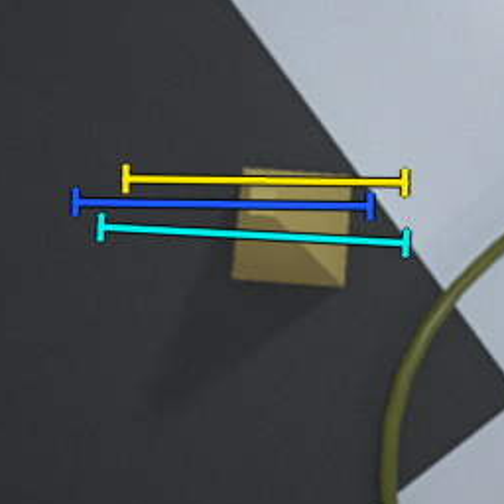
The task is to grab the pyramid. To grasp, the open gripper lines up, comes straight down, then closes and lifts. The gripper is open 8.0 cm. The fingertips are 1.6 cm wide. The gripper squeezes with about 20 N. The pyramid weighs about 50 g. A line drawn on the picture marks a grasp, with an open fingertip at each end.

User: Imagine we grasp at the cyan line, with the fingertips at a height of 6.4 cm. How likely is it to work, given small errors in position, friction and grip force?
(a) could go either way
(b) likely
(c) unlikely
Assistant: b
